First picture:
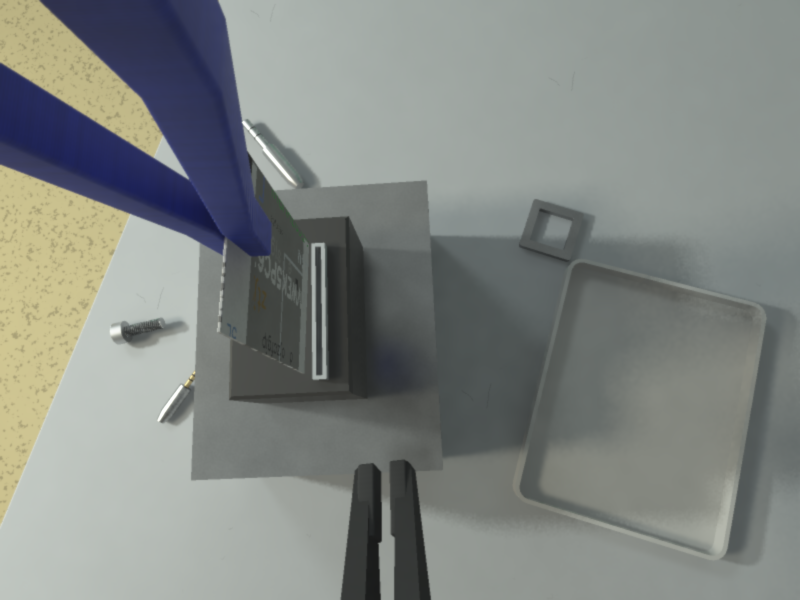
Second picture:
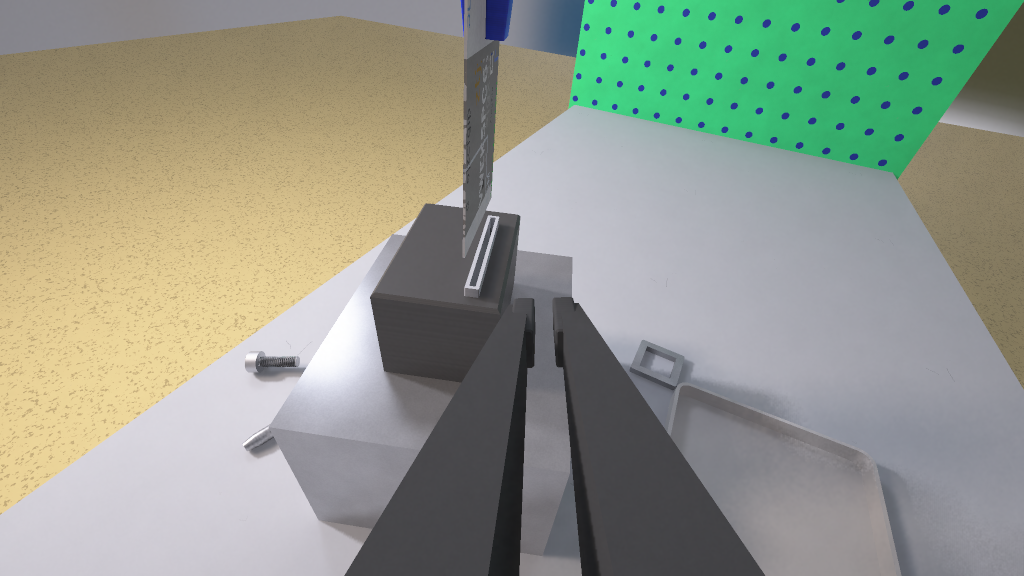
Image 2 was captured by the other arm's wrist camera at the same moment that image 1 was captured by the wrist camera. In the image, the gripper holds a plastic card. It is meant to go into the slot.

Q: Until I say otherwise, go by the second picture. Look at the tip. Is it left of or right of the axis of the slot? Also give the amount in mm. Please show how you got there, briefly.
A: Tip at (478, 224), slot at (484, 247)
Gap along the axis ≈ 12.6 mm
Pushed straight in, it lands at (478, 248)
Its miss has a component of 5.9 px left
Scale that way ≈ 2.21 px/mm
Offset = 5.9 / 2.21 = 2.7 mm
So: 2.7 mm left
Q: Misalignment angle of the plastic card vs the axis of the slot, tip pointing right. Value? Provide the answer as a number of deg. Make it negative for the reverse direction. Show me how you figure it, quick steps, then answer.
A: Tip at (478, 224)
50 mm back along its center line: (482, 102)
If it were straight, that would be at (481, 103)
The difference has a component of 0.8 px right
At about 2.79 px/mm, that's 0.8 / 2.79 = 0.3 mm
Its back end leans asin(0.3 / 50) = 0° that way
So: 0
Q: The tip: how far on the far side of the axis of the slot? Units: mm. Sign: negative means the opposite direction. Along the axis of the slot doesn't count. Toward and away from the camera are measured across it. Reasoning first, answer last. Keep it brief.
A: The second picture: tip at (478, 224), slot at (484, 247)
The first picture: tip at (305, 306), slot at (318, 309)
Let g be the gap along the axis, d the offset away from the second picture's camera, and s the offset to the right in the second picture
s ≈ -2.7 mm
In the second picture it looks 10.0 mm out along the axis: 0.83 g + 0.56 d = 10.0
In the first picture it looks 2.6 mm across the axis (down is positive): -0.59 d - 0.8 s = 2.6
Solving: g = 12.6 mm, d = -0.7 mm
So: -0.7
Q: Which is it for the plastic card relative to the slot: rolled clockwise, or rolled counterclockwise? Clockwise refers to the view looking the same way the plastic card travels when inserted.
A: clockwise
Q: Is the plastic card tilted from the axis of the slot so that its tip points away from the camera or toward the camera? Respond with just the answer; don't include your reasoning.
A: toward
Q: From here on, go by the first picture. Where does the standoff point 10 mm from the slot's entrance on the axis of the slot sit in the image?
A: (313, 304)
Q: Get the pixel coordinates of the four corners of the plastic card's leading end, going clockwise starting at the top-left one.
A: (306, 245), (309, 245), (304, 369), (302, 369)
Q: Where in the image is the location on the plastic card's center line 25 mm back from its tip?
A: (289, 290)
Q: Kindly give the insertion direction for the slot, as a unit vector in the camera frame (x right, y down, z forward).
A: [0.06, 0.21, 0.98]
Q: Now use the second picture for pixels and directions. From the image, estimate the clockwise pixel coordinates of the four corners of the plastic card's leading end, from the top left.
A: (489, 199), (490, 199), (465, 256), (463, 255)
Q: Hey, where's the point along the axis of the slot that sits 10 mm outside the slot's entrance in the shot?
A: (484, 229)
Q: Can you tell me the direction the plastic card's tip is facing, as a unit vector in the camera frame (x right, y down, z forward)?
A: [-0.08, 0.79, 0.61]
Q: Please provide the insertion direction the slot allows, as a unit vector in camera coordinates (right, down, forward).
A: [-0.07, 0.77, 0.64]
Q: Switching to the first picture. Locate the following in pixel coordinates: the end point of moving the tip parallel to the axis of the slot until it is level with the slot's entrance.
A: (312, 312)
